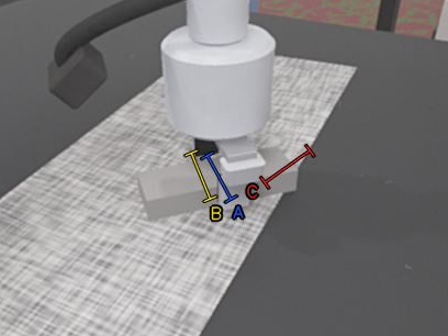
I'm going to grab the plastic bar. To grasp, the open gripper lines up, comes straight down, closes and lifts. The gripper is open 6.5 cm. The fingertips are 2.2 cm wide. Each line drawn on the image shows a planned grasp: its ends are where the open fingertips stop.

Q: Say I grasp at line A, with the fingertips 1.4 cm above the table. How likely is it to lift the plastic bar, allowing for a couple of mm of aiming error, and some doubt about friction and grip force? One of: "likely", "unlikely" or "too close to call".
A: likely
